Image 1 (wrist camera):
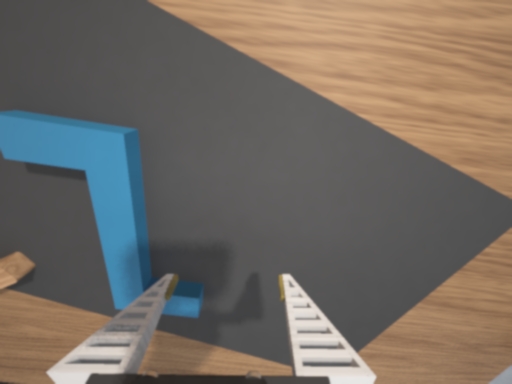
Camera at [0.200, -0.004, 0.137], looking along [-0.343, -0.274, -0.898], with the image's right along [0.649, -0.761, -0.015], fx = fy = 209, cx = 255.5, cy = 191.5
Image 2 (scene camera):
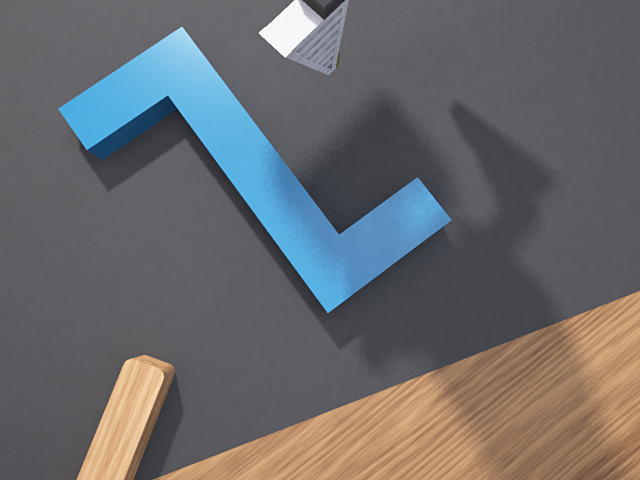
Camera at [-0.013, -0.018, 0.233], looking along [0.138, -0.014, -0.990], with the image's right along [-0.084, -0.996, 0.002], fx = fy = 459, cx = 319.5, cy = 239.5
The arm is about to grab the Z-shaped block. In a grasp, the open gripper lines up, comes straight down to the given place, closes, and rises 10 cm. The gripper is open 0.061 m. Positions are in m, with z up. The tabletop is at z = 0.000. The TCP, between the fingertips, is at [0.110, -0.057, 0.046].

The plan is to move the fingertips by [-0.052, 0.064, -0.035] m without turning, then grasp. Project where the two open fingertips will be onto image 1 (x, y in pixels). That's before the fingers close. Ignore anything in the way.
[86, 236] and [165, 236]

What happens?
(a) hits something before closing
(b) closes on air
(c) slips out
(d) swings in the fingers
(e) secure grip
e
